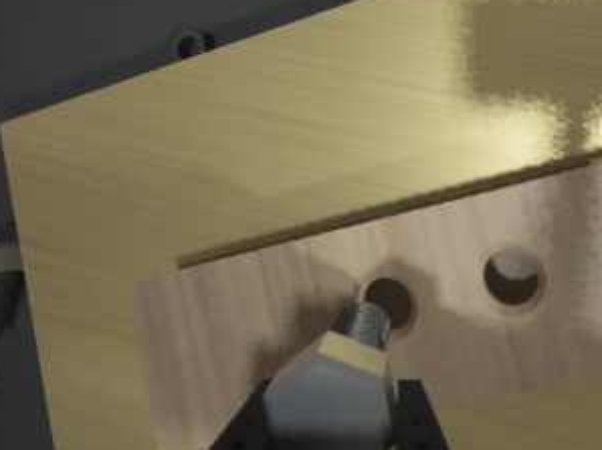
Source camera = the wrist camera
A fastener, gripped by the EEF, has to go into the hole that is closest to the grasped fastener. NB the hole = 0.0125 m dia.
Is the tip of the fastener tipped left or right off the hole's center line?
left

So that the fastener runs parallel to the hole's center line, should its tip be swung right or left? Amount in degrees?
right, 13.9°

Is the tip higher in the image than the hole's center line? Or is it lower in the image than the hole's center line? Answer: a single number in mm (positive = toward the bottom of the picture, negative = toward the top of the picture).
1.0

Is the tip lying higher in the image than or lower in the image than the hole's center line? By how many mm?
lower, 1.0 mm
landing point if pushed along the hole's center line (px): x=383, y=310
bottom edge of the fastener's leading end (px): x=363, y=355
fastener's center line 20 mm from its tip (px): x=347, y=371
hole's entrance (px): x=384, y=306
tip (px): x=363, y=328

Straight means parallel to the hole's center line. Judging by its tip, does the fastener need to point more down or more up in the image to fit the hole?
down

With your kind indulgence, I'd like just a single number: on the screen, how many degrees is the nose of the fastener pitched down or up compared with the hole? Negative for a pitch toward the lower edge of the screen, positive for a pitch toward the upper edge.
+2.8°

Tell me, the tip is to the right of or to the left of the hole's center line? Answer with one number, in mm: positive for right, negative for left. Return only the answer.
-0.2
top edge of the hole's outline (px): x=384, y=279
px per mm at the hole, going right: 4.1
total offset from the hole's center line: 1.0 mm
